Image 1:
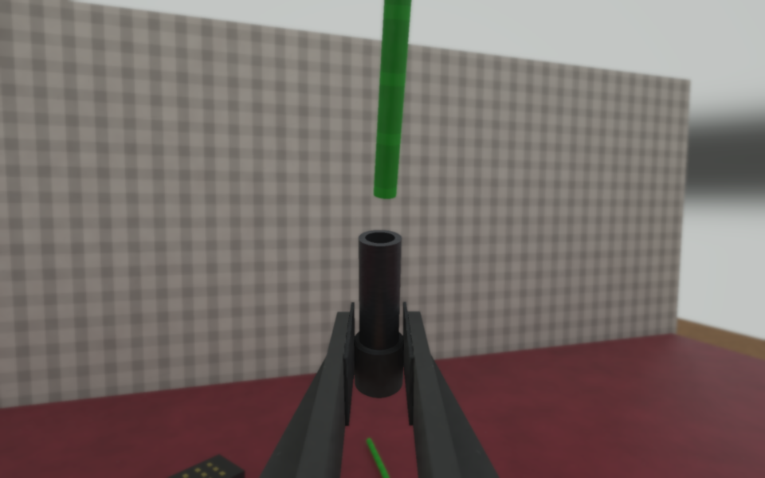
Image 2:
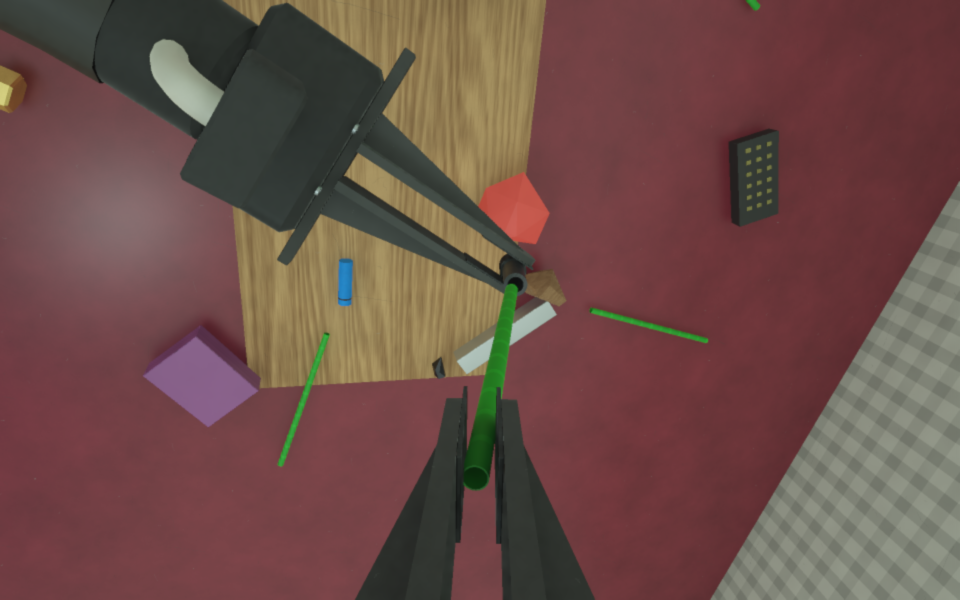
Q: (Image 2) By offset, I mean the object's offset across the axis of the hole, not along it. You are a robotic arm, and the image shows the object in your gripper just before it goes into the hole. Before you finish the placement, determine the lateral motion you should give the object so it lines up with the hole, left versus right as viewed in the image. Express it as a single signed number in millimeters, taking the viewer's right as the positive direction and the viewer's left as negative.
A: +2 mm
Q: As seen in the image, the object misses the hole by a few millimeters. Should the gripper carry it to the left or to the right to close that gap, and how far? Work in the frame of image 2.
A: To the right, 2 mm
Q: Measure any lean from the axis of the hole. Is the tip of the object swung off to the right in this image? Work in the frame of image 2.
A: Yes.
